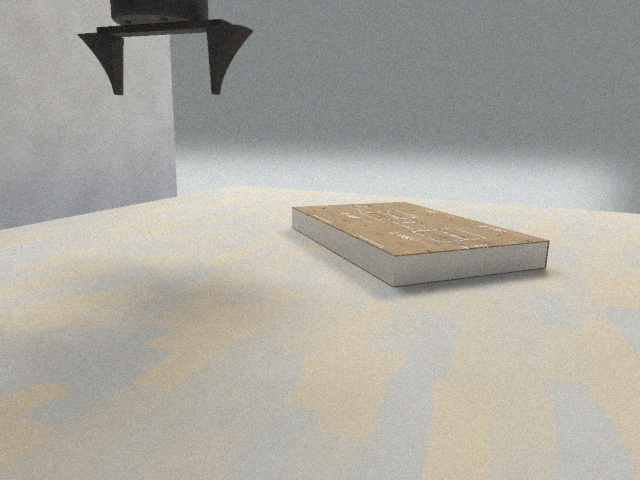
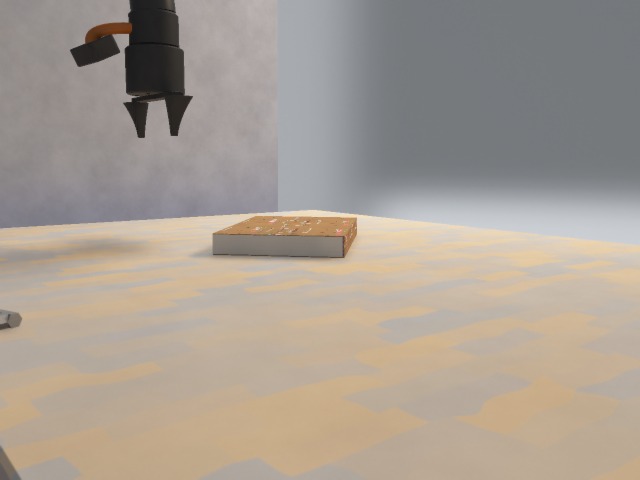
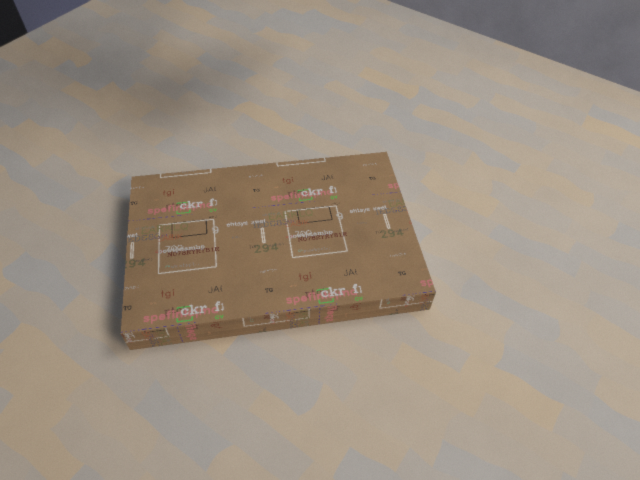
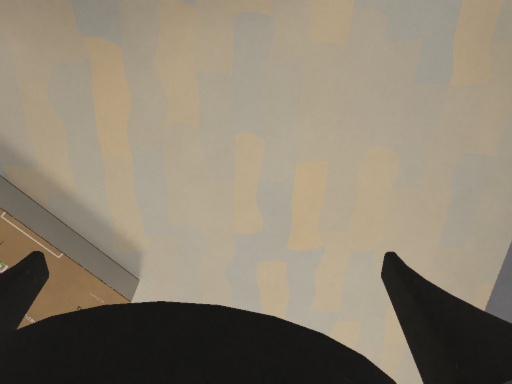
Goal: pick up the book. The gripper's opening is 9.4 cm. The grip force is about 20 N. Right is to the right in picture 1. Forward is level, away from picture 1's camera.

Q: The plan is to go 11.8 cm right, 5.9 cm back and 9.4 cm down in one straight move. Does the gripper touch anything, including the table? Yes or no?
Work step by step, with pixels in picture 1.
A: Path of the gripper's tip: [165, 94] to [303, 223]
Height above the table: 12.7 cm to 3.3 cm
Nothing is in the way.
Answer: No
